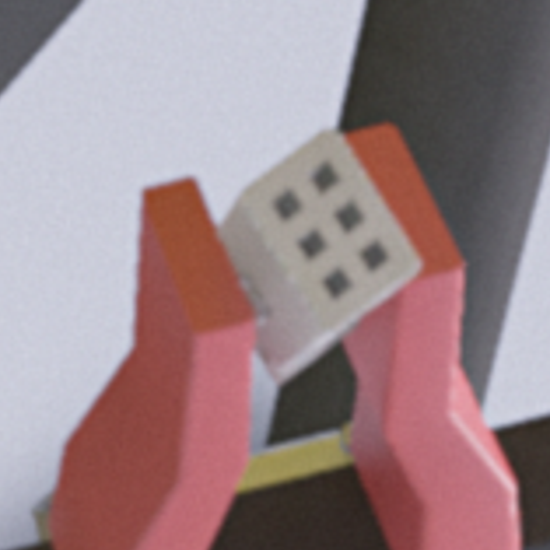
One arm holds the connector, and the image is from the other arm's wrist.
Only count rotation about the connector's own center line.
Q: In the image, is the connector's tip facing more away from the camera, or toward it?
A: Toward
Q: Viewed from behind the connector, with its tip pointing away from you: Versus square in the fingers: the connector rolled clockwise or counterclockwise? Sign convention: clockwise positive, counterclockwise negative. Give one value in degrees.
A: 21.8
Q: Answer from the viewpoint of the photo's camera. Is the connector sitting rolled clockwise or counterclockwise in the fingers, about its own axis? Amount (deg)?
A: 21.8 degrees counterclockwise
